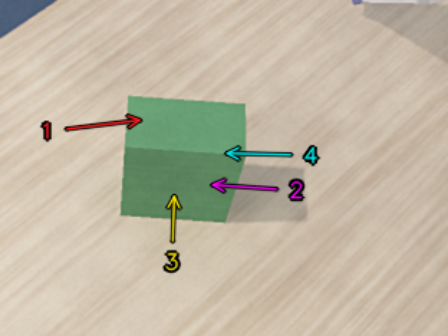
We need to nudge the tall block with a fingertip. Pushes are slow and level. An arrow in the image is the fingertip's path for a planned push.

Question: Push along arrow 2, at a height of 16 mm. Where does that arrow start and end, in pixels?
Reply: From (276, 189) to (212, 184)

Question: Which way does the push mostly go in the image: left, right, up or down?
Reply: left

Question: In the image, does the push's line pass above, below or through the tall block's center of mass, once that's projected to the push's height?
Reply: Through it

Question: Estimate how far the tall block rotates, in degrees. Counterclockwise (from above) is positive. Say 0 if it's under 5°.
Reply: 0
